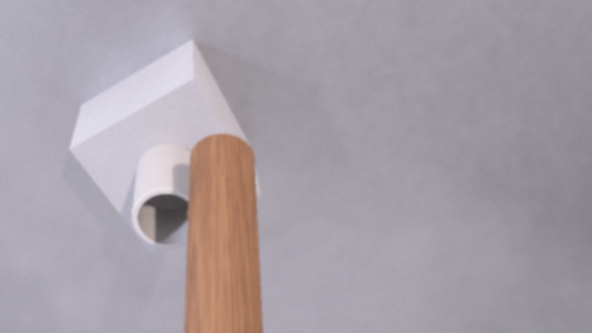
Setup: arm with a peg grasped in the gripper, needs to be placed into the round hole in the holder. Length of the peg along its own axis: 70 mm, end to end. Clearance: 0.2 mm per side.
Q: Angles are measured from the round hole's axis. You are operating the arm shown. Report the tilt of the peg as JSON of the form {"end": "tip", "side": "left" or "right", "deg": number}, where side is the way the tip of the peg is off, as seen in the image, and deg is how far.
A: {"end": "tip", "side": "right", "deg": 2}
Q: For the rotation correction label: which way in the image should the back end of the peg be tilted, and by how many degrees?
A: Right, 2°
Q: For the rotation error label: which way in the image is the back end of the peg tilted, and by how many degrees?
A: Left, 2°
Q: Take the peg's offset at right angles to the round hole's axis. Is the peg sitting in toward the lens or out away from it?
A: in
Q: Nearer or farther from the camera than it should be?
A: nearer
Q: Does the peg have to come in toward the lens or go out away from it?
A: out
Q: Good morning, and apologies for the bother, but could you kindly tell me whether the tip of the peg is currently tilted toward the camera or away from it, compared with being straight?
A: Toward
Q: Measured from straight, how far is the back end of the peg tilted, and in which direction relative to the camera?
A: 13°, away from the camera
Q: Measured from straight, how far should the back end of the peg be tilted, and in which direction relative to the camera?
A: 13°, toward the camera
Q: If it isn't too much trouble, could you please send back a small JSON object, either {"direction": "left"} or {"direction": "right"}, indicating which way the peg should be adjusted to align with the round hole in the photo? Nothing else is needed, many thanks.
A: {"direction": "left"}
